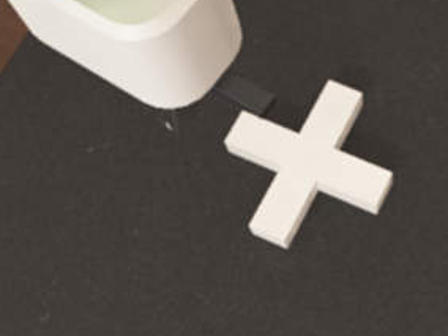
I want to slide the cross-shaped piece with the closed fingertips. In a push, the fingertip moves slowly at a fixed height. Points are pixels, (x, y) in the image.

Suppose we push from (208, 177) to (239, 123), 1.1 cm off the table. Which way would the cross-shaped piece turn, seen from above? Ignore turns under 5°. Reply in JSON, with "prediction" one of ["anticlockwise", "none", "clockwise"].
{"prediction": "clockwise"}
